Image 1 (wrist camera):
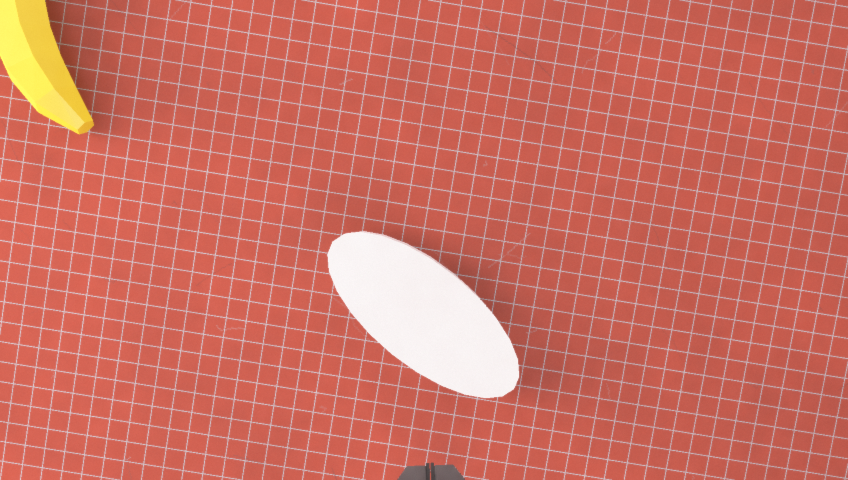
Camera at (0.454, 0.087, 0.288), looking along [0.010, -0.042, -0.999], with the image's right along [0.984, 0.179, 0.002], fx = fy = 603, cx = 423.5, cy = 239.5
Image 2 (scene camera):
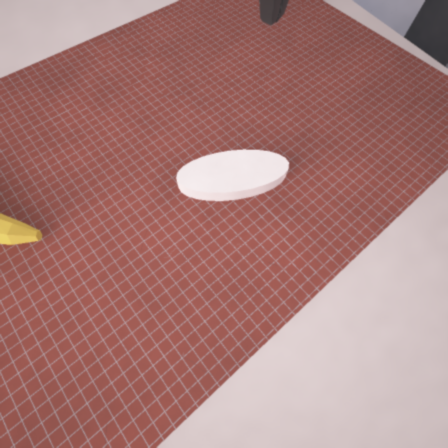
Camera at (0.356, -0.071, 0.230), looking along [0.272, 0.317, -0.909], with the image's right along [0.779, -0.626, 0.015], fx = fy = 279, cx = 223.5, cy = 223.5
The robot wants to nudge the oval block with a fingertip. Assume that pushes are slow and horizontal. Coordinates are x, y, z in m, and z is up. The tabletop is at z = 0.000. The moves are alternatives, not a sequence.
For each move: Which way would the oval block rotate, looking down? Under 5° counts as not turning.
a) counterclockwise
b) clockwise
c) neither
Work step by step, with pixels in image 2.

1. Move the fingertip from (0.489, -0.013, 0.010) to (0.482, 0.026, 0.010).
Center of mass: (233, 174)
Path: (293, 197) to (260, 173)
Looking along the push, its line passes 0.017 m right of the center of mass.
Pushing on the right turns it counterclockwise.
Answer: a

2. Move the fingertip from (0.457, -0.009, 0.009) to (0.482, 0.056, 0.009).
Center of mass: (233, 174)
Path: (264, 214) to (238, 154)
Looking along the push, its line passes 0.013 m right of the center of mass.
Pushing on the right turns it counterclockwise.
Answer: a
